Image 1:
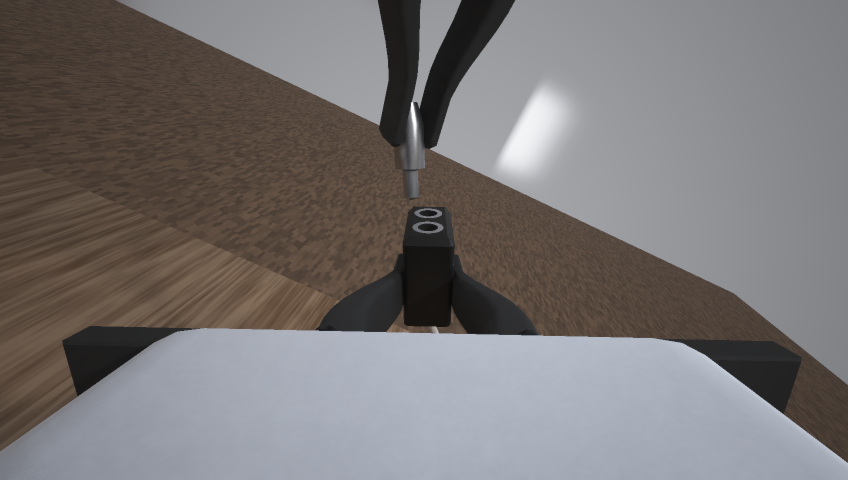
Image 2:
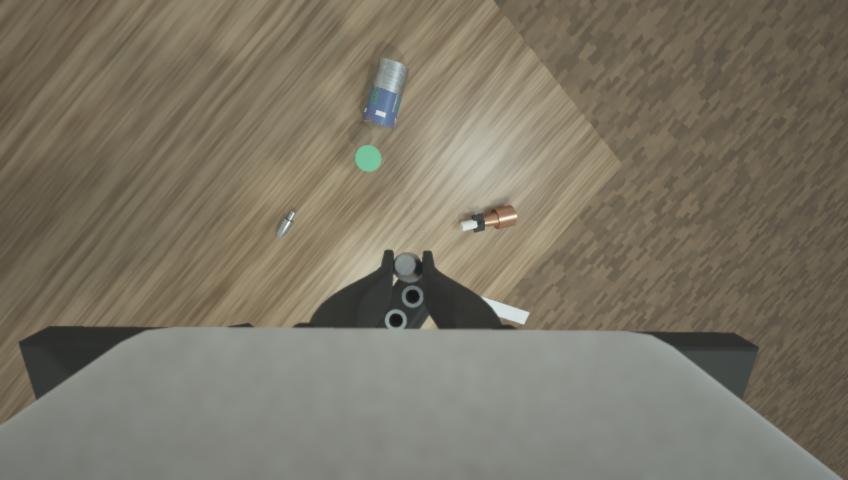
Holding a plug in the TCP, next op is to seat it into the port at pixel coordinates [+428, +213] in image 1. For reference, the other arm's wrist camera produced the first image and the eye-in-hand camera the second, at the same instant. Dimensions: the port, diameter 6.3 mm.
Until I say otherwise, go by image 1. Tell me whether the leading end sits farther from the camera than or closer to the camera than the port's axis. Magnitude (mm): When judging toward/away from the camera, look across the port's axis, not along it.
Farther, 9.5 mm
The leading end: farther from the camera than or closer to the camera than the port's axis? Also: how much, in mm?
Farther, 9.5 mm
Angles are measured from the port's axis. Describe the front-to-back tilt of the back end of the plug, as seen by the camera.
Leaning away from the camera
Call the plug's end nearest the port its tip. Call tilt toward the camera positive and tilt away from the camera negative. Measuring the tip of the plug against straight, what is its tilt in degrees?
+7°
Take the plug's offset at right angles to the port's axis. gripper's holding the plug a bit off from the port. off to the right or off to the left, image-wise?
to the left
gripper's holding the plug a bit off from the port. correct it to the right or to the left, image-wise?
to the right
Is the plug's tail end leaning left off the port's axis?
Yes
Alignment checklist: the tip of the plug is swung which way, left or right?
right
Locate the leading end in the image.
[411, 198]
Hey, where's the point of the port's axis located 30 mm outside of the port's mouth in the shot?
[429, 120]
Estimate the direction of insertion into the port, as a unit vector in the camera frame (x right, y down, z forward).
[-0.01, 0.91, 0.41]
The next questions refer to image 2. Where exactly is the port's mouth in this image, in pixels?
[412, 296]
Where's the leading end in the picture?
[412, 270]
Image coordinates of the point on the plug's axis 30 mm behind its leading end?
[405, 265]
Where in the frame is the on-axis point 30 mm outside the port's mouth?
[403, 308]
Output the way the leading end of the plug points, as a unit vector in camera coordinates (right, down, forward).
[0.04, 0.15, 0.99]
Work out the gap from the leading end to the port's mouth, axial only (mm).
2.1 mm
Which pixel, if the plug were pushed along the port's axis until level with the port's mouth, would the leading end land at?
[413, 270]
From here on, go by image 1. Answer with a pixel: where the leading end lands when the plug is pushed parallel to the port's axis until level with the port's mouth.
[411, 204]
